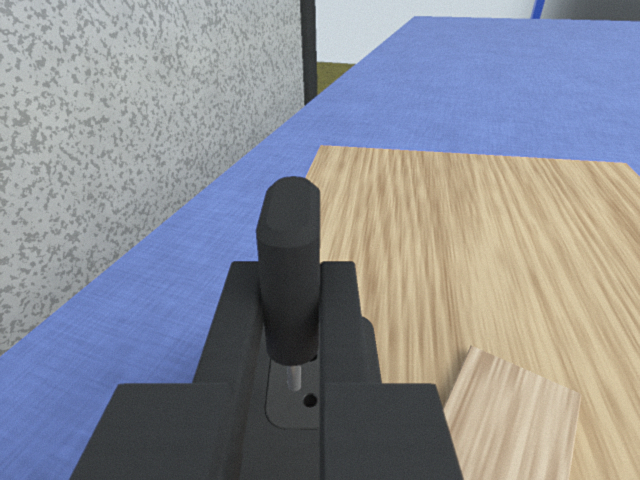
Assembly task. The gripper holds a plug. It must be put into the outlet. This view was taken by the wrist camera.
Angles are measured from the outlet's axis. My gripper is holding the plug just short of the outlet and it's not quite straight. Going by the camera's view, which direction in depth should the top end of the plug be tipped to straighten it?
Toward the camera
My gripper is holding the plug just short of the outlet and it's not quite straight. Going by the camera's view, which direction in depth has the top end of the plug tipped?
Away from the camera
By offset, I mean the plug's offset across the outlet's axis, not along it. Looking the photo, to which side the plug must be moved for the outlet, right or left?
Right
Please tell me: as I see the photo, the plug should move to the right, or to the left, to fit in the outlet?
To the right
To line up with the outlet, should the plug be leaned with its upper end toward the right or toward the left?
Its upper end should be leaned toward the left.
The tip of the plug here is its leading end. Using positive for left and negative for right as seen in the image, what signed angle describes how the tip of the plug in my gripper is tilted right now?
2°
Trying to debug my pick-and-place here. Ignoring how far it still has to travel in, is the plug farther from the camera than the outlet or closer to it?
Closer
